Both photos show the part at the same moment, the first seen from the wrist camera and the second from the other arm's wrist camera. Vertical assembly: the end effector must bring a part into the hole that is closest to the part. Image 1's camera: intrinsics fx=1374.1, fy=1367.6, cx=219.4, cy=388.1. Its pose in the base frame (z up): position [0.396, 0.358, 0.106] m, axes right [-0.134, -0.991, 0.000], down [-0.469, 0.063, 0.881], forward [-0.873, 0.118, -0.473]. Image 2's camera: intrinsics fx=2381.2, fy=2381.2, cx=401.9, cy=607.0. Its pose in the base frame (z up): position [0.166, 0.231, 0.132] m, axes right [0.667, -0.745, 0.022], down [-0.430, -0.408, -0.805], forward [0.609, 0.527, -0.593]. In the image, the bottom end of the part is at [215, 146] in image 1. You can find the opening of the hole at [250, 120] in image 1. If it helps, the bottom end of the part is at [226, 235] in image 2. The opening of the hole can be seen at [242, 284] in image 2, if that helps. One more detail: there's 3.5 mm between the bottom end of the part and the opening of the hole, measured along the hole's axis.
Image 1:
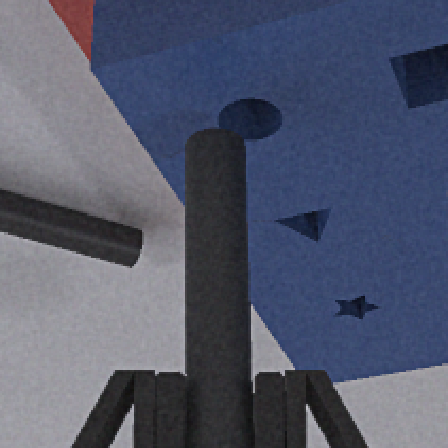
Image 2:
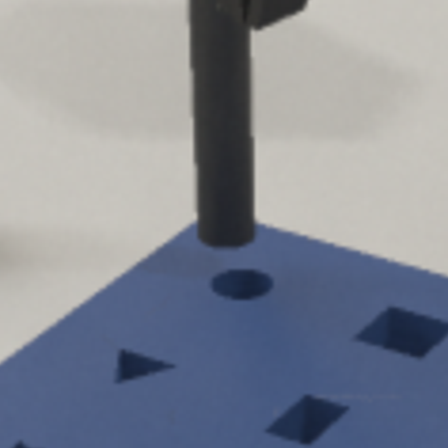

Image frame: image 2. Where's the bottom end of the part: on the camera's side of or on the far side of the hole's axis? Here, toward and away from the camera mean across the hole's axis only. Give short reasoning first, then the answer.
Image 2: tip at [226, 235], hole at [242, 284]
Image 1: tip at [215, 146], hole at [250, 120]
Let g be the gap along the axis, d the offset away from image 2's camera, and s the offset to the right in image 2
s ≈ -1.3 mm
In image 2 it looks 4.5 mm out along the axis: 0.88 g + 0.48 d = 4.5
In image 1 it looks 2.2 mm out along the axis: 0.77 g - 0.39 d - 0.5 s = 2.2
Solving: g = 3.5 mm, d = 2.9 mm
Answer: Far side
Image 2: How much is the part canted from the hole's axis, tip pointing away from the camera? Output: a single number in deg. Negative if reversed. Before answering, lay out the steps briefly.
Tip at [226, 235]
20 mm back along its center line: [219, 28]
If it were straight, that would be at [221, 26]
The difference has a component of 1.9 px towards the camera
At about 4.62 px/mm, that's 1.9 / 4.62 = 0.4 mm
Its tail end leans asin(0.4 / 20) = 1° that way, so its tip points away from the camera
Answer: 1
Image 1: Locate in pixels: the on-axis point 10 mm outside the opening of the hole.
[251, 212]
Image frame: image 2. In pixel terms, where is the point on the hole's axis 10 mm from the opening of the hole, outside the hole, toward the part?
[240, 184]
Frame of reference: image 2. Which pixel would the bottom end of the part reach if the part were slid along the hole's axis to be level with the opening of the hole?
[227, 269]
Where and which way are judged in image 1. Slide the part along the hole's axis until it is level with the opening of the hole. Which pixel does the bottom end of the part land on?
[215, 115]
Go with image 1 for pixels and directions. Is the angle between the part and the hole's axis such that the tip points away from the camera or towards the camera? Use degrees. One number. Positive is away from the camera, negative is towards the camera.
-1
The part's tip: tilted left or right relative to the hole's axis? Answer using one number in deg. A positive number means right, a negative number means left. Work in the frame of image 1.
-1
